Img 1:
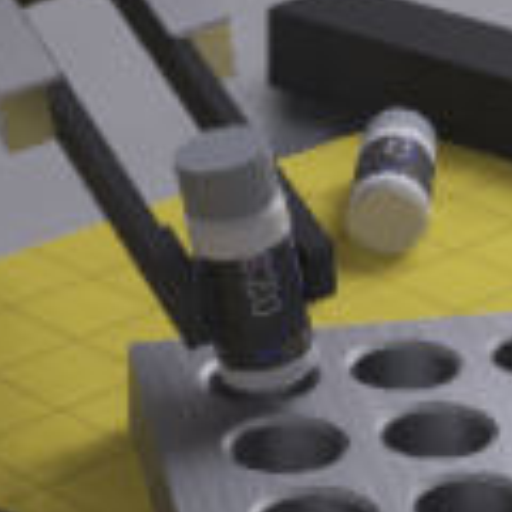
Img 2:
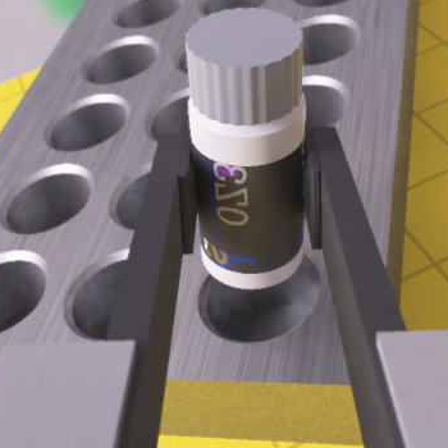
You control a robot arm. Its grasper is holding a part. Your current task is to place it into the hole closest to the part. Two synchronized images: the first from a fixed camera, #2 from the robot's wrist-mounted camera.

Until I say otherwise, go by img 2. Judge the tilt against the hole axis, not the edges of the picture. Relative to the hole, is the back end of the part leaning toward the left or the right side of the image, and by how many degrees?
Toward the right side, 11.5 degrees
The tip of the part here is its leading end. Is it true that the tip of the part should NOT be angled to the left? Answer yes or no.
yes
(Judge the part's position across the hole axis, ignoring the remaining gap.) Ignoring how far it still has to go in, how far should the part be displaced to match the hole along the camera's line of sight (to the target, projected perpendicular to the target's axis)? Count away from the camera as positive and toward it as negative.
-6 mm
